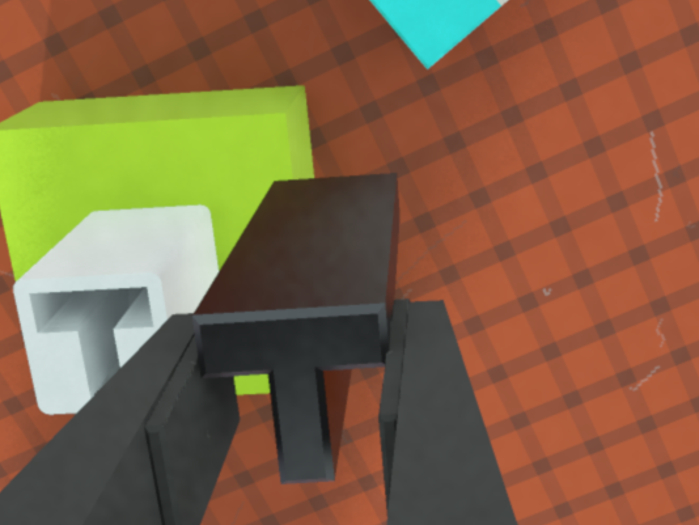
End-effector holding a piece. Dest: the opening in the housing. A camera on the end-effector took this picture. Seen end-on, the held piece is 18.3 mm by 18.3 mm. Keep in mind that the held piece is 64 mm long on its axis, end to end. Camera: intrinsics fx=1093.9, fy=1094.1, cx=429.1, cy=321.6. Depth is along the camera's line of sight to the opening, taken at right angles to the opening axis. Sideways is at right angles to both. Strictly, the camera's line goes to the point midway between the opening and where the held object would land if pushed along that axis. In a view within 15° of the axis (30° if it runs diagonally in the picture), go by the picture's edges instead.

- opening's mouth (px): (98, 345)
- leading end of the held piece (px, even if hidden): (341, 235)
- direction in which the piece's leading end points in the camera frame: [-0.01, -0.33, 0.95]
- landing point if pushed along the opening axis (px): (341, 233)
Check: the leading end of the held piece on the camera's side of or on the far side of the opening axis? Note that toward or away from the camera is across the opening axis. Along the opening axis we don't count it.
camera's side
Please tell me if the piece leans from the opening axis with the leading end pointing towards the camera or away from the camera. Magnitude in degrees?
away, 3 degrees
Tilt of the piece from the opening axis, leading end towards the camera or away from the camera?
away
